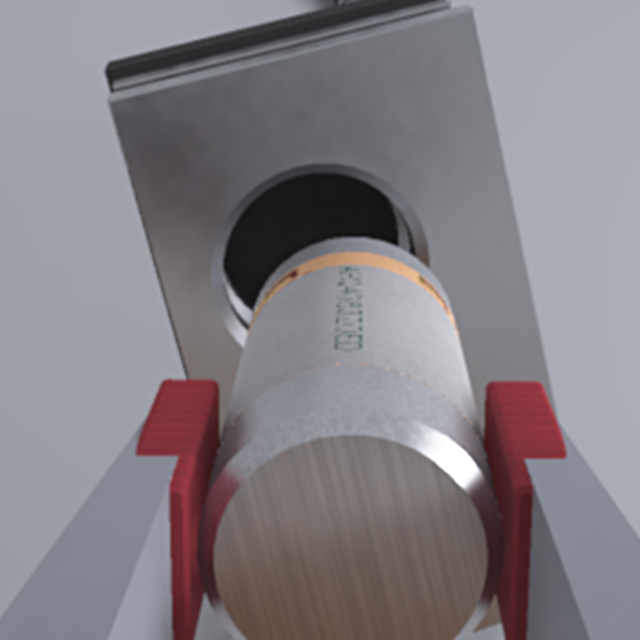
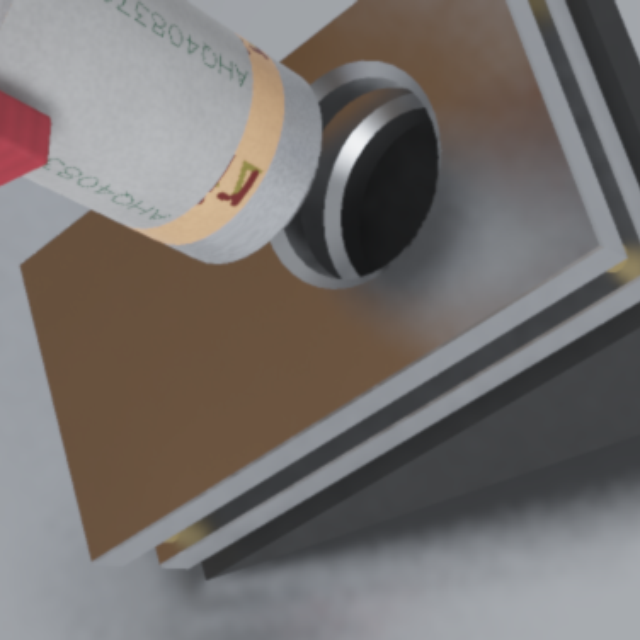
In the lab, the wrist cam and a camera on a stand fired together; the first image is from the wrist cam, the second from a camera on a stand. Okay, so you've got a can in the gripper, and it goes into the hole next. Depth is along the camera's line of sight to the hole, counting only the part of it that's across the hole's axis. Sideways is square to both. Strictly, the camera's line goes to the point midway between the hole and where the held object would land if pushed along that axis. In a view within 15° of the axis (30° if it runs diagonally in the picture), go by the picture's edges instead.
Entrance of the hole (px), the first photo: (322, 270)
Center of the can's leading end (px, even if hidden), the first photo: (352, 330)
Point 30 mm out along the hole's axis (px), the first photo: (349, 332)
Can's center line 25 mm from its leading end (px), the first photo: (352, 397)
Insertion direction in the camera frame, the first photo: [-0.17, -0.19, 0.97]
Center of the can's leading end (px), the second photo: (253, 170)
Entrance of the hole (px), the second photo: (347, 174)
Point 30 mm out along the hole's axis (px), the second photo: (208, 117)
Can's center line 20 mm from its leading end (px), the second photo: (148, 111)
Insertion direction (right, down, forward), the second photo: [0.49, 0.09, 0.87]
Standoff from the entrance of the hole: 17 mm
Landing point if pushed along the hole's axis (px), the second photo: (327, 199)
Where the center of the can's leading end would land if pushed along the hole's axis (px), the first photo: (337, 296)

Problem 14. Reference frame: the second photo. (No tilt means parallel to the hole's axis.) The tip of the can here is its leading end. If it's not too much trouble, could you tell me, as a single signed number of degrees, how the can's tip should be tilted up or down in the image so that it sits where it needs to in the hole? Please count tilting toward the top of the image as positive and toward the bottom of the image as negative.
+7°

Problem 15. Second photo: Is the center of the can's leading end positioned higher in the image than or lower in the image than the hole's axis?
Lower

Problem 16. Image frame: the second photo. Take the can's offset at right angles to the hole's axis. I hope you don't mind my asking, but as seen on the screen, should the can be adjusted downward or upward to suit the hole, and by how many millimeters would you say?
Upward, 5 mm

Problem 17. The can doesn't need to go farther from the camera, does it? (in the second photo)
No, it doesn't.

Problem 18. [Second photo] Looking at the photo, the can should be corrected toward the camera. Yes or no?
Yes

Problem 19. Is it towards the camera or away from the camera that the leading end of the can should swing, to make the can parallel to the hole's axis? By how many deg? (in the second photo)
6° away

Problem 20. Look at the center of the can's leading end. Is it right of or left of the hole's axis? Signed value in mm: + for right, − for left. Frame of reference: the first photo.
1
